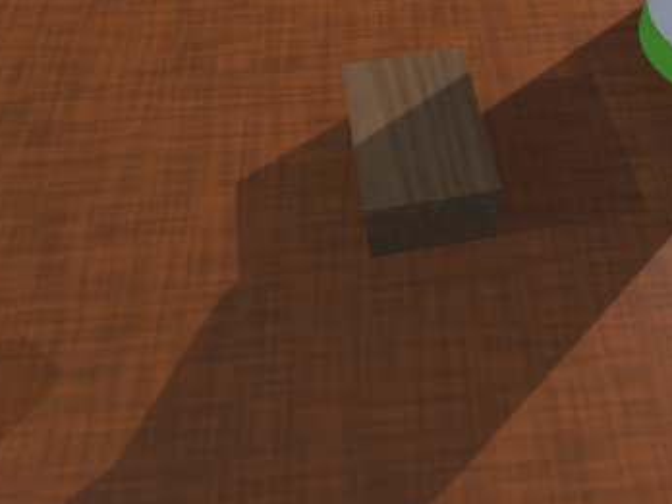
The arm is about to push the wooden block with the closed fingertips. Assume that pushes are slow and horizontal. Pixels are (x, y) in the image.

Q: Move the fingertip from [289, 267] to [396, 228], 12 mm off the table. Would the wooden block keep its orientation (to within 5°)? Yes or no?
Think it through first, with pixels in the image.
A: In the image, it goes mostly right.
The center of mass is at [417, 149].
The push's line passes below the center of mass.
Pushing right, below the center of mass, turns it counterclockwise.
Answer: No
